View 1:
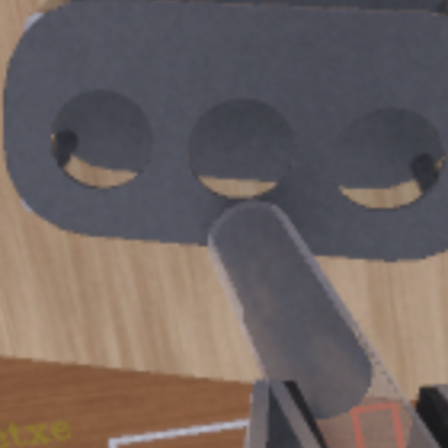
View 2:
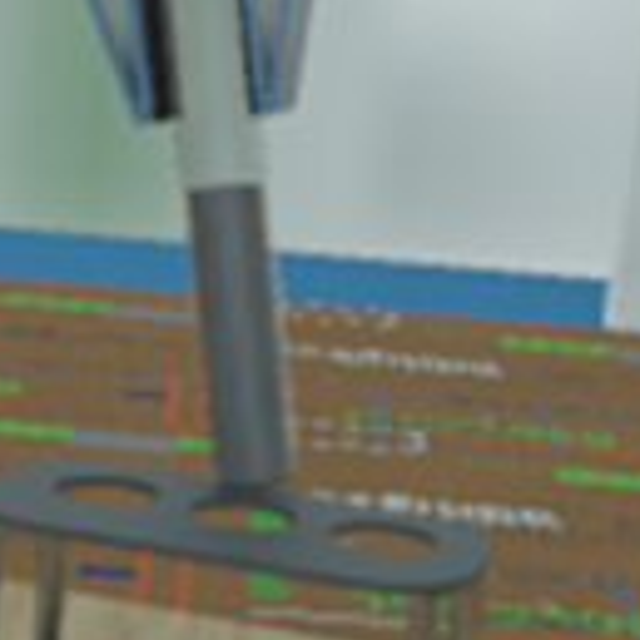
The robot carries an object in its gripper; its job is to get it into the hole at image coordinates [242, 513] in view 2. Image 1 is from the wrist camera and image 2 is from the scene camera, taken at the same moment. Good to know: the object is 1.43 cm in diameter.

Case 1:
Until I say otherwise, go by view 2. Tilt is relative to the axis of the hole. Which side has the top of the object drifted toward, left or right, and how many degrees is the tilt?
Left, 11°
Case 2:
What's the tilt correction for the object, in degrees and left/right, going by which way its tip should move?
11° left
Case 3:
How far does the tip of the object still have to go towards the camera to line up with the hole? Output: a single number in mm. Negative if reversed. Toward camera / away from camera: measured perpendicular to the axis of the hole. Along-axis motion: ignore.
14.9
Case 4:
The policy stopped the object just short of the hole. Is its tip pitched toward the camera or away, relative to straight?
Its tip is pitched toward the camera.
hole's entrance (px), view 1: (240, 150)
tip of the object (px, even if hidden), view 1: (249, 238)
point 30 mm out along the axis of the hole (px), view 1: (239, 211)
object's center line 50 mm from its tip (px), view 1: (328, 385)
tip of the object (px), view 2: (254, 480)
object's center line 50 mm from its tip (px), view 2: (223, 175)
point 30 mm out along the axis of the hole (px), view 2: (259, 327)
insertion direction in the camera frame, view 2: [-0.08, 0.97, 0.21]
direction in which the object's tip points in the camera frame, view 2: [0.10, 0.98, 0.15]
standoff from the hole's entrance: 1.4 mm
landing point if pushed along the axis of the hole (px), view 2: (253, 489)
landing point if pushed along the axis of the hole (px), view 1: (249, 235)
